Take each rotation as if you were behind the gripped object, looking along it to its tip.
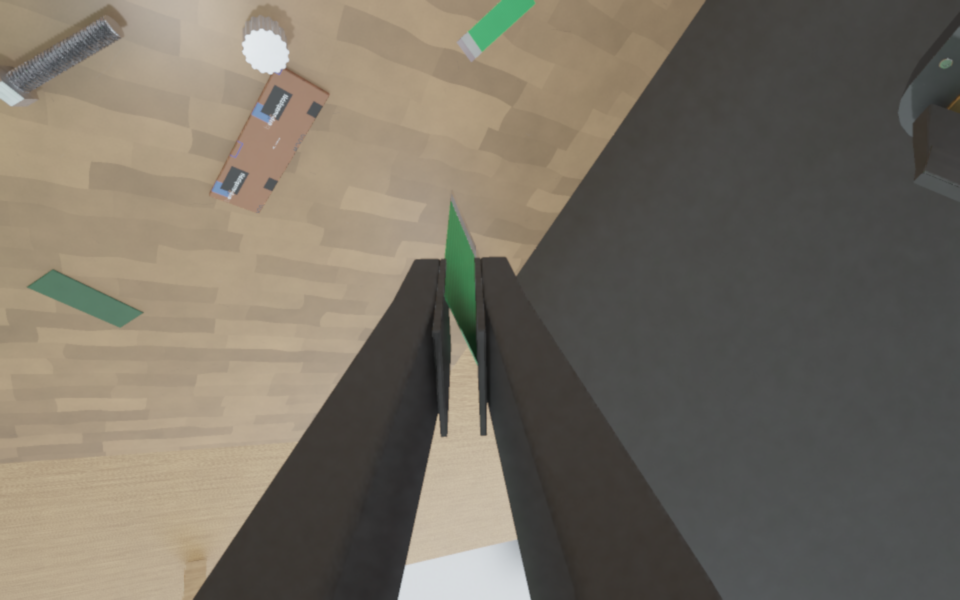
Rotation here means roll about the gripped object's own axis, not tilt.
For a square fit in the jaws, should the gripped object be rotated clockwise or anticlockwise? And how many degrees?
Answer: Clockwise, 20°
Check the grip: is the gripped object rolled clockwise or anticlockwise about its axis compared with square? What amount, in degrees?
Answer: Anticlockwise, 20°
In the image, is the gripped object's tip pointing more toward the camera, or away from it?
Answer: Away
